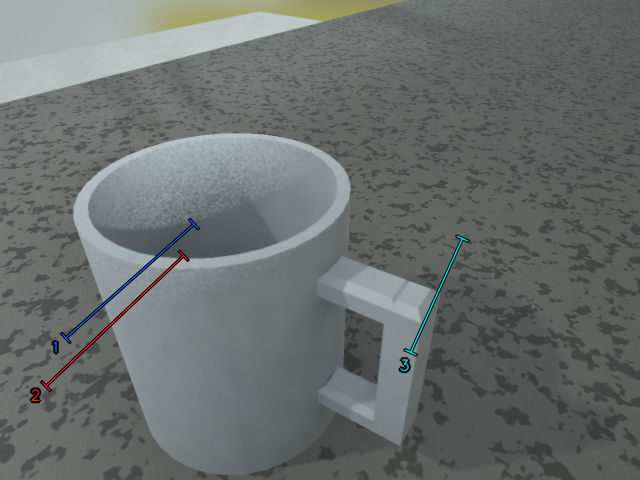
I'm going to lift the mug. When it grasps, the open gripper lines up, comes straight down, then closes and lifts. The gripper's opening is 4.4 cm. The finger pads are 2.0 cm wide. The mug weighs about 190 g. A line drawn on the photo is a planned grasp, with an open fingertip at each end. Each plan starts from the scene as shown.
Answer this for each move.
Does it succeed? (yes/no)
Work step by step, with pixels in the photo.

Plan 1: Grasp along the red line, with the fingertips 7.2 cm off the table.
Open fingertips: (46, 386) and (183, 255)
Way in: clear.
The fingers overlap it by 1.1 cm from their tips.
Width at the pads: 0.6 cm
Once gripped, the pads press on it about 5° from head-on.
Weight: about 190 g
Center of mass: (249, 317), 3.4 cm horizontally from the middle of where it's gripped
The pads can hold that.
Answer: yes

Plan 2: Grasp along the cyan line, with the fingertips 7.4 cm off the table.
Open fingertips: (410, 352) and (462, 238)
Way in: clear.
Between the pads: nothing. They close 0.3 cm short of it.
Answer: no
